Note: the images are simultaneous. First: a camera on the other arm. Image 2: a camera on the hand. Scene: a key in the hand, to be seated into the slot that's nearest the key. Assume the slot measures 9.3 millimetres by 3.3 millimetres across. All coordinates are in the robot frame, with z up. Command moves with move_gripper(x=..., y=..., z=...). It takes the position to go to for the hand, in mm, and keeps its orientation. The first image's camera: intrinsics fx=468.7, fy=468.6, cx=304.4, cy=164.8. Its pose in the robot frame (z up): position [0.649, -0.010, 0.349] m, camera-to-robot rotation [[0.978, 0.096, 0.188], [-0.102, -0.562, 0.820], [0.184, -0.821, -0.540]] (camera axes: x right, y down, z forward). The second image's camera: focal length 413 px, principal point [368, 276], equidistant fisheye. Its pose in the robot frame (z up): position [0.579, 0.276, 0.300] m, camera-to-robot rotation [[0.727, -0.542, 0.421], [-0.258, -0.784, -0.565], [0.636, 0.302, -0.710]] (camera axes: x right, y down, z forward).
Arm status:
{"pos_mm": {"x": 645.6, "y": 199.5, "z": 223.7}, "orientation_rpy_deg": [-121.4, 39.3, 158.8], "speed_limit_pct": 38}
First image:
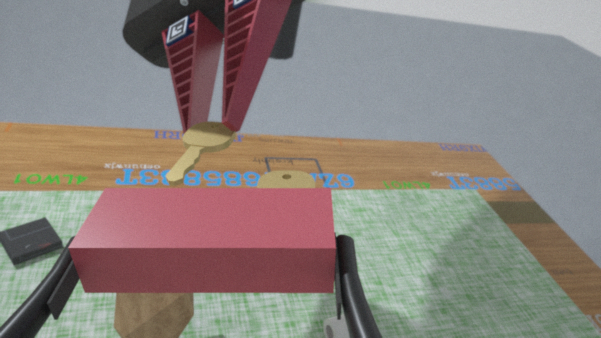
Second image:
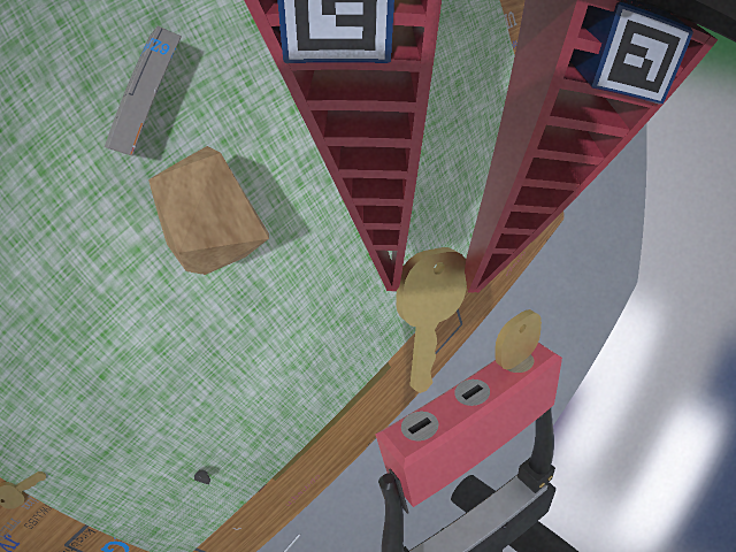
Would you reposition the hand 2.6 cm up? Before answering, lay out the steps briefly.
Now at {"x": 645.6, "y": 199.5, "z": 223.7}
Move by {"x": 0.0, "y": 0.0, "z": 26.0}
x: 645.6 + 0.0 = 645.6
y: 199.5 + 0.0 = 199.5
z: 223.7 + 26.0 = 249.7
=> move_gripper(x=645.6, y=199.5, z=249.7)
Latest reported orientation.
[-121.4, 39.3, 158.8]
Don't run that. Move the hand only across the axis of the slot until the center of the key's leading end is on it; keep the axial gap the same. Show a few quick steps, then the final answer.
Now at {"x": 645.6, "y": 199.5, "z": 223.7}
Move by {"x": -3.4, "y": 0.4, "z": 0.1}
x: 645.6 - 3.4 = 642.2
y: 199.5 + 0.4 = 199.9
z: 223.7 + 0.1 = 223.8
=> move_gripper(x=642.2, y=199.9, z=223.8)
